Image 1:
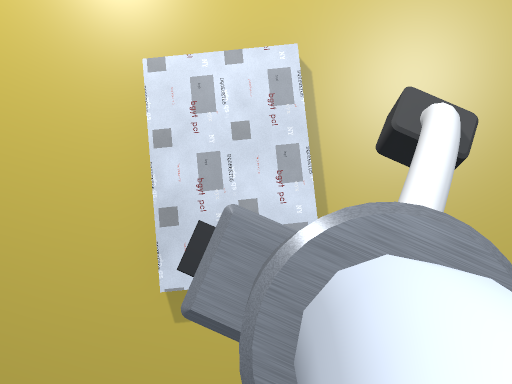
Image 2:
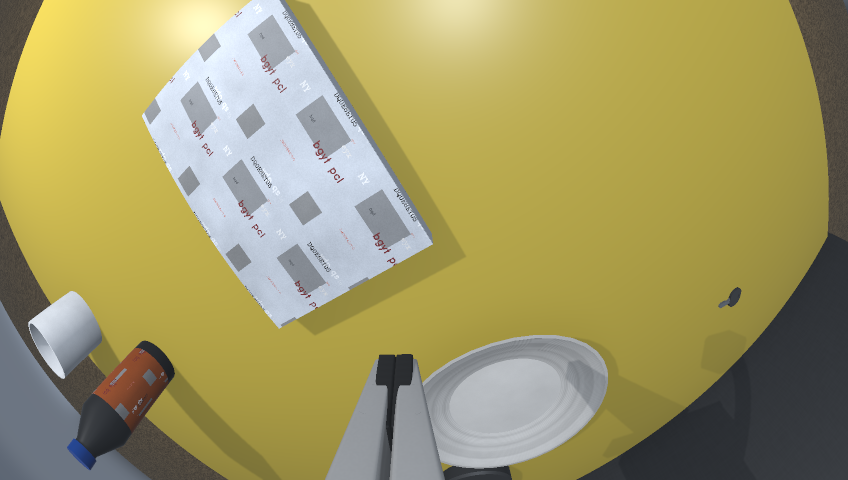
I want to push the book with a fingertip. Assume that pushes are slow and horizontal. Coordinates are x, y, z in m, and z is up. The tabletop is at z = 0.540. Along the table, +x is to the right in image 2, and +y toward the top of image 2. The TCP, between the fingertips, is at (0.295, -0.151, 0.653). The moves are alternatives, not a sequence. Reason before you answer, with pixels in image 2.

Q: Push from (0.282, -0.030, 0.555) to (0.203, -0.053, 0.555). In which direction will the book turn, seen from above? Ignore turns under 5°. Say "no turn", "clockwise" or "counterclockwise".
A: Center of mass: (267, 165)
Path: (380, 62) to (254, 112)
Looking along the push, its line passes 0.034 m right of the center of mass.
Pushing on the right turns it counterclockwise.
Answer: counterclockwise

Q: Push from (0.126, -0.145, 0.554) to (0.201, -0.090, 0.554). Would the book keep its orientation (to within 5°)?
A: Center of mass: (267, 165)
Path: (187, 251) to (255, 170)
Looking along the push, its line passes 0.002 m left of the center of mass.
That leaves almost no lever to turn it.
Answer: Yes

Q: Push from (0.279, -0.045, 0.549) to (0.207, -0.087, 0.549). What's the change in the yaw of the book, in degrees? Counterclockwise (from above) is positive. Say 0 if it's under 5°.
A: Center of mass: (267, 165)
Path: (376, 88) to (267, 165)
The line of the push goes through the center of mass.
That leaves almost no lever to turn it.
Answer: 0

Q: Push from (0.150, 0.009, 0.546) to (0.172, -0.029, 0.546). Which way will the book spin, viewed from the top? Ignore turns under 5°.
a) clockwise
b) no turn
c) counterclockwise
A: Center of mass: (267, 165)
Path: (199, 40) to (222, 84)
Looking along the push, its line passes 0.001 m right of the center of mass.
That leaves almost no lever to turn it.
Answer: b

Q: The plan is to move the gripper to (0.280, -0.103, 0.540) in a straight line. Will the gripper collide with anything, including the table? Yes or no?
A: Path of the gripper's tip: (397, 370) to (381, 182)
Height above the table: 0.113 m to 0.000 m
After 0.101 m, a finger hits the book at (385, 216).
Answer: Yes

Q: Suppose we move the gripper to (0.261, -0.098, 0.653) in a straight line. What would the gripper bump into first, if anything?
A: Path of the gripper's tip: (397, 370) to (277, 231)
Height above the table: 0.113 m to 0.113 m
Nothing is in the way.
Answer: Nothing
